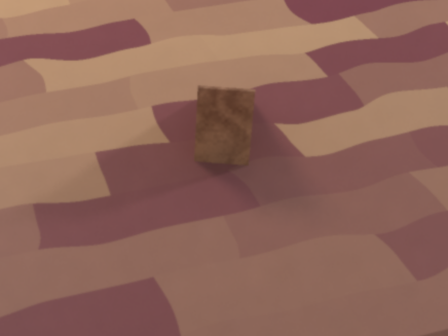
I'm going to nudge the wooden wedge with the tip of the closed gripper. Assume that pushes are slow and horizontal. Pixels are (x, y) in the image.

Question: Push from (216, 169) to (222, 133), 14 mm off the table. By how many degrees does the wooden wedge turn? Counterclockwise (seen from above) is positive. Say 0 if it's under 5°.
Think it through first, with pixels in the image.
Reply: In the image, it goes mostly up.
The center of mass is at (224, 115).
The push's line passes through the center of mass.
Pushing up, through the center of mass, slides it with almost no turn.
Answer: 0
